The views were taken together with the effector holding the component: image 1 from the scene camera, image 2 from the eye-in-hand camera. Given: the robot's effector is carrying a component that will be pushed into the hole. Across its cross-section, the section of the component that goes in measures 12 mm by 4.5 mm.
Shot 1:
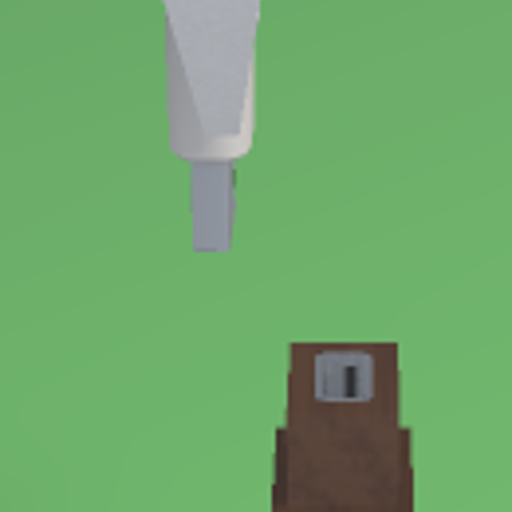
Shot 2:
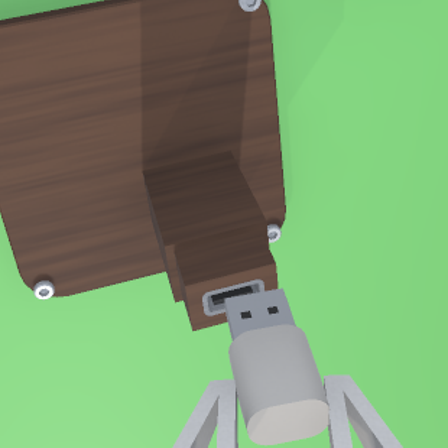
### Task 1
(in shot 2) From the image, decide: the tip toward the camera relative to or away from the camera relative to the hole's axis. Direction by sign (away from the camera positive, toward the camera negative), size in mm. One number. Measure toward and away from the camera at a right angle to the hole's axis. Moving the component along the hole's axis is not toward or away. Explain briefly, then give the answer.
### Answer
Shot 2: tip at (254, 300), hole at (234, 297)
Shot 1: tip at (214, 230), hole at (343, 376)
Let g be the gap along the axis, d the offset away from shot 2's camera, and s the offset to the right in shot 2
s ≈ 3.8 mm
In shot 2 it looks 2.1 mm out along the axis: 0.7 g + 0.72 d - 0.01 s = 2.1
In shot 1 it looks -16.1 mm across the axis (right is positive): 0.98 d - 0.19 s = -16.1
Solving: g = 19.2 mm, d = -15.7 mm
Answer: -15.7

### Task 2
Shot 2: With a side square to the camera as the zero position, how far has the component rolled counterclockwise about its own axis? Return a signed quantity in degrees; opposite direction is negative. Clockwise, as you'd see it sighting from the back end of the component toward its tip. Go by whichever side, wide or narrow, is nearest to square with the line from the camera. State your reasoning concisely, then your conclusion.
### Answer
Across its tip, its midline runs from (224, 306) to (283, 295)
Square to the camera, that would run from (225, 309) to (283, 292)
So it's rolled about 8° clockwise
Answer: -8

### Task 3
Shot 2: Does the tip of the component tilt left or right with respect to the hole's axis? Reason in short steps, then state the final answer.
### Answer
Tip at (254, 300)
20 mm back along its center line: (276, 379)
If it were straight, that would be at (286, 376)
The difference has a component of 9.9 px left
At about 5.65 px/mm, that's 9.9 / 5.65 = 1.8 mm
Its back end leans asin(1.8 / 20) = 5° that way, so its tip points right
Answer: right

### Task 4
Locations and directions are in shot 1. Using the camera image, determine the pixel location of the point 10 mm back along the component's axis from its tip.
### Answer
(212, 154)

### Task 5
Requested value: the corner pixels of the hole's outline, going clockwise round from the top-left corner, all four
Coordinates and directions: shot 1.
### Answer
(324, 356), (363, 356), (363, 397), (323, 397)

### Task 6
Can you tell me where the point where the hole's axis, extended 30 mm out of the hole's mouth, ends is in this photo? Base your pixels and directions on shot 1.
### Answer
(344, 146)

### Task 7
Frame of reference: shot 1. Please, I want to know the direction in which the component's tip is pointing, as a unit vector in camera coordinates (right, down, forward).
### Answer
[0.02, 0.77, 0.64]

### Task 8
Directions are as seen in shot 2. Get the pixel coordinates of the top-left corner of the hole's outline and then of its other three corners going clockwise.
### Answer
(206, 296), (258, 282), (260, 298), (209, 312)

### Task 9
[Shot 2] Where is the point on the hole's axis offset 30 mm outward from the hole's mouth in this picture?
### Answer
(273, 398)

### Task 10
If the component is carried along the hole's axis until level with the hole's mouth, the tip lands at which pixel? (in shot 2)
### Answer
(229, 243)

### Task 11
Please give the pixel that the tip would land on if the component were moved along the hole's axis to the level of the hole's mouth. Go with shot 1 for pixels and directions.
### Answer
(218, 374)

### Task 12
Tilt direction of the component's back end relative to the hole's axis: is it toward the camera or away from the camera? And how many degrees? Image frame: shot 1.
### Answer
toward, 5 degrees

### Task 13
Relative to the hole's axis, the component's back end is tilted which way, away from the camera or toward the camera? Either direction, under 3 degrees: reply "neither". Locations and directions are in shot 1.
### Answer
toward
